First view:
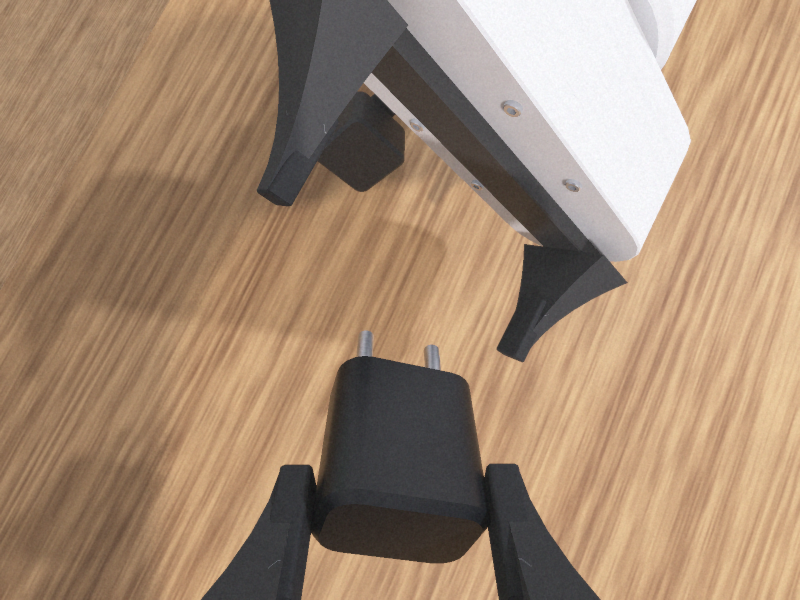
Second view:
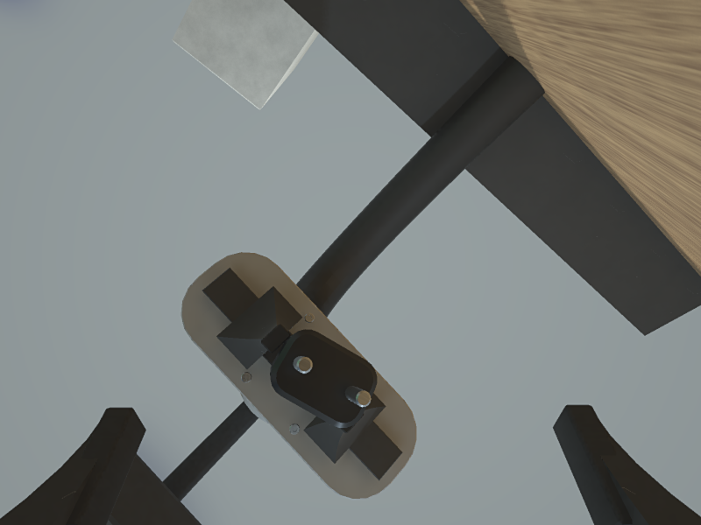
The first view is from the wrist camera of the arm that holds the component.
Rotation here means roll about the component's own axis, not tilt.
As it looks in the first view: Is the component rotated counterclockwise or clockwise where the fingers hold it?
clockwise
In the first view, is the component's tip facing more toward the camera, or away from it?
away
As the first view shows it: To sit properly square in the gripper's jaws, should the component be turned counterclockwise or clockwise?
counterclockwise
